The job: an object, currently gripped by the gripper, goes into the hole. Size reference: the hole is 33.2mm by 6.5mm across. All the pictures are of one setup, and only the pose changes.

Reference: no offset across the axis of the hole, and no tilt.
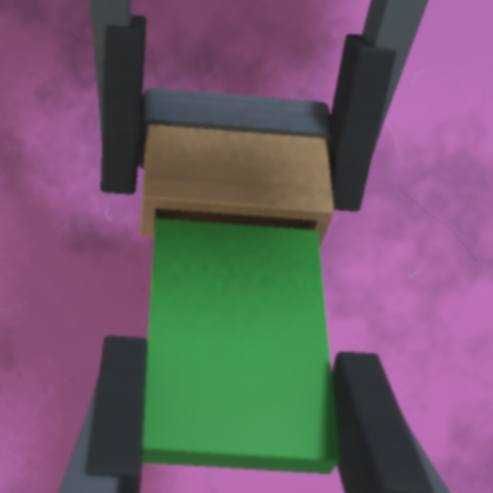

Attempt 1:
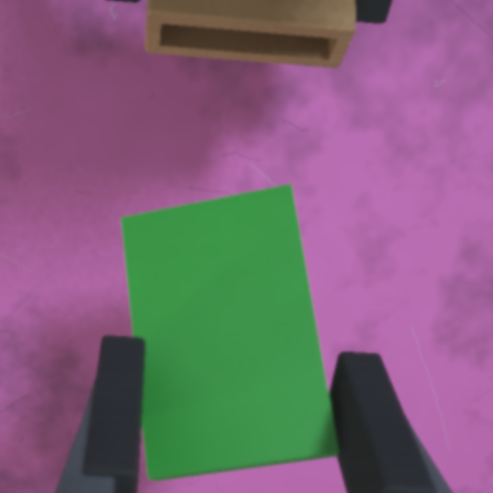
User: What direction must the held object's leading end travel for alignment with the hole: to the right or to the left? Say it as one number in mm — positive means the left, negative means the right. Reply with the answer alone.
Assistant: -6.5
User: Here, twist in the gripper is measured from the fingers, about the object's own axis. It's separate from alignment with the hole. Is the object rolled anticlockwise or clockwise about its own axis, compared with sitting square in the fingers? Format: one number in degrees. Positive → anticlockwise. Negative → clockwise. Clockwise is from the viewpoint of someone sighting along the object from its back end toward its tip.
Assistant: +15
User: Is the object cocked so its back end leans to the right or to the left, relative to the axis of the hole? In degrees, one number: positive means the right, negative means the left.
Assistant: +10
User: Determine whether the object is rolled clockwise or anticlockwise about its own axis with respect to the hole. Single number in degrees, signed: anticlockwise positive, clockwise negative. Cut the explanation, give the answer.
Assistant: +15

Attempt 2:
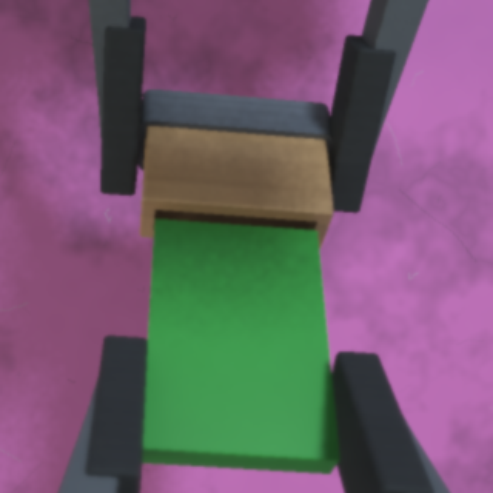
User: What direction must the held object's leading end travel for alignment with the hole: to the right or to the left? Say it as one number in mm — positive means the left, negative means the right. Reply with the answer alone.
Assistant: 0.0
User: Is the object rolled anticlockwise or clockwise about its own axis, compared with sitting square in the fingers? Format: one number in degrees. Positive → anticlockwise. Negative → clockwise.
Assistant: 0
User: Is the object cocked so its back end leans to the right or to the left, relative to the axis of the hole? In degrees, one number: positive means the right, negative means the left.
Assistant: 0
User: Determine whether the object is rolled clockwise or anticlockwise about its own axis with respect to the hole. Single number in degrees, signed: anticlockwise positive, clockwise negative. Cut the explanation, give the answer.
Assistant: 0

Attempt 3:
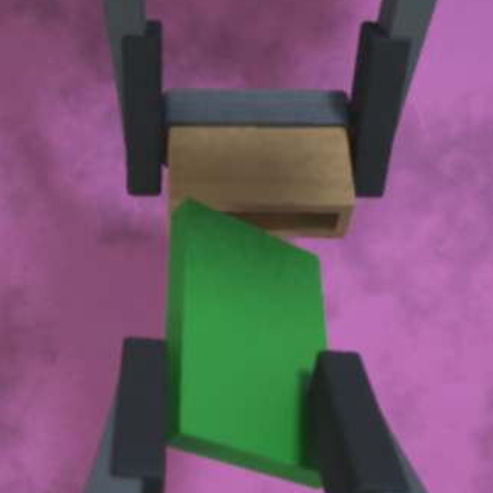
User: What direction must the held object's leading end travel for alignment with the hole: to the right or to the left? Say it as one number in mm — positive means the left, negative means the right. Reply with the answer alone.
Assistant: -2.5
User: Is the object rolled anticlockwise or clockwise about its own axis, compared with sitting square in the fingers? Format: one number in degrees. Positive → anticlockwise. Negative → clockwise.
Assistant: -27
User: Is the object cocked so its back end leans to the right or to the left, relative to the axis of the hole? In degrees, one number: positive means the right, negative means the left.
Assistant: -1
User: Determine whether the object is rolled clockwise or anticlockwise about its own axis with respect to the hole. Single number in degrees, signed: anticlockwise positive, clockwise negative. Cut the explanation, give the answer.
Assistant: -31

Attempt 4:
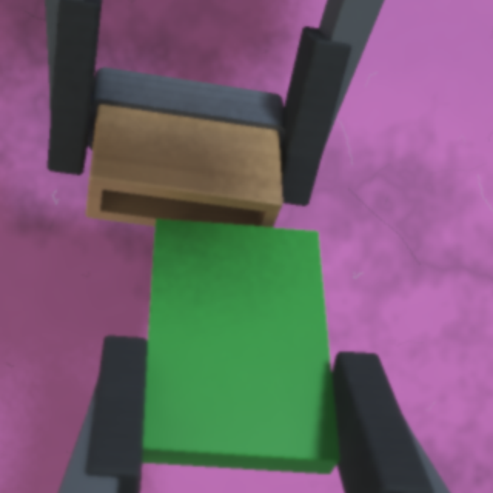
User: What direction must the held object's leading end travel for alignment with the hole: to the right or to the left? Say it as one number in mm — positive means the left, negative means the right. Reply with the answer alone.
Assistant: +10.7
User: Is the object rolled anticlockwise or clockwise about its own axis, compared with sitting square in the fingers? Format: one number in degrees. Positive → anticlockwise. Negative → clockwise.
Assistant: 0
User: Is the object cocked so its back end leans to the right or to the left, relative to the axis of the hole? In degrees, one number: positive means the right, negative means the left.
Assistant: 0
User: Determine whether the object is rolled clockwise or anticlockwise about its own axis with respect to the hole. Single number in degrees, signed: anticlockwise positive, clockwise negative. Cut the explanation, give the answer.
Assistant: +5

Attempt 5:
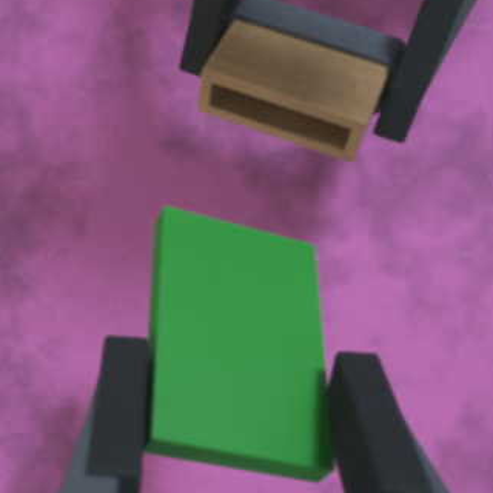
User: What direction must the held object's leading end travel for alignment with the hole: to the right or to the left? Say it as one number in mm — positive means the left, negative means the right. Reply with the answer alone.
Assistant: +3.3
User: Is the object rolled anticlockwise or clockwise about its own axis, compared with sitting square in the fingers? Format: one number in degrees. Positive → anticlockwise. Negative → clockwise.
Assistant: -15
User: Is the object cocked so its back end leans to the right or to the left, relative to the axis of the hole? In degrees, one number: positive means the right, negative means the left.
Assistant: +21
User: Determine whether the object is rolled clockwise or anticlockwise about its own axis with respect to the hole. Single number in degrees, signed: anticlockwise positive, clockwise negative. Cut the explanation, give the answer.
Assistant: -15

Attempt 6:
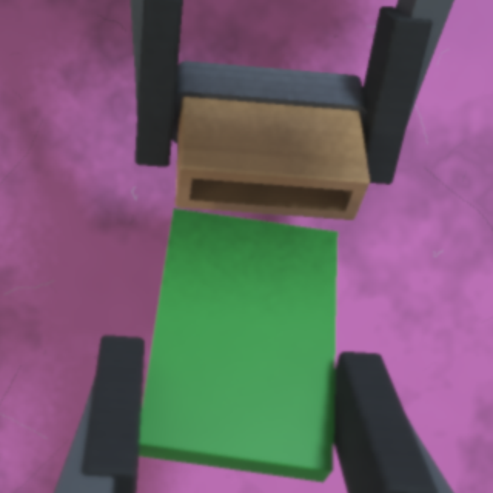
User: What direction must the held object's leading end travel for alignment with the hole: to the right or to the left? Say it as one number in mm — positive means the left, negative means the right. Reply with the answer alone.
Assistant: -3.7
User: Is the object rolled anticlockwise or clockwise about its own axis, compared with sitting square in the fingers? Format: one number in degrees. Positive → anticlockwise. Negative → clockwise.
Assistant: 0
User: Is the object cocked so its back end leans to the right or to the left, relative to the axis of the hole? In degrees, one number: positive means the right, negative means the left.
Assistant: -6
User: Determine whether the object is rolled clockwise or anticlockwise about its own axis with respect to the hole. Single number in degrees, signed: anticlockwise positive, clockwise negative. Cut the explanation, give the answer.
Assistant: 0
